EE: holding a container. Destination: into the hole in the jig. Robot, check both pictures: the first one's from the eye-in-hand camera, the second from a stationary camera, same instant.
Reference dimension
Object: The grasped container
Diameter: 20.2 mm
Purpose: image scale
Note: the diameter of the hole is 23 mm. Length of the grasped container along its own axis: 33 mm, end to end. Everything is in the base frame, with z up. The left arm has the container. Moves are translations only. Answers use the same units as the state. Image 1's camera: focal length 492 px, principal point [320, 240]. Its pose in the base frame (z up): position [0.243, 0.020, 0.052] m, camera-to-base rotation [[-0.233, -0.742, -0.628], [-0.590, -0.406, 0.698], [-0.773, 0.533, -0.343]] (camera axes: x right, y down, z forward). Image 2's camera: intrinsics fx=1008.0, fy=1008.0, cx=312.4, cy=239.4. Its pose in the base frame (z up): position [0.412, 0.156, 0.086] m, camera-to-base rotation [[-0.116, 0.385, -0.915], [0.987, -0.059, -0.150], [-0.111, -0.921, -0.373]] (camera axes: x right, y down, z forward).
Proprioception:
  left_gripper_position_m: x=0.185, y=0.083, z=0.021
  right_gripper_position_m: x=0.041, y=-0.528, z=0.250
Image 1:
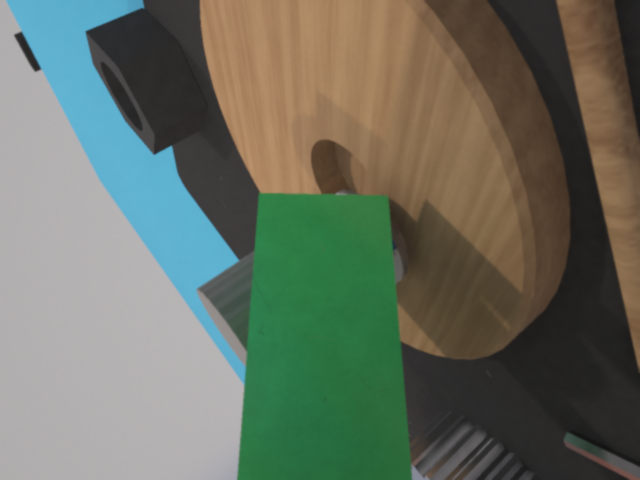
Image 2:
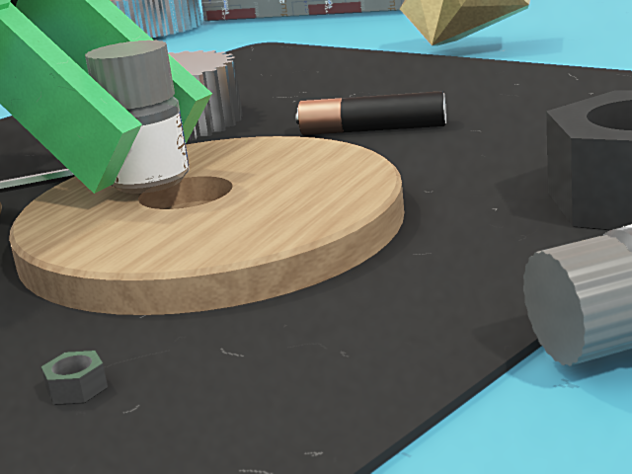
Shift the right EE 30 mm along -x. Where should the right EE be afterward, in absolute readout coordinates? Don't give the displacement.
x=0.011, y=-0.528, z=0.250
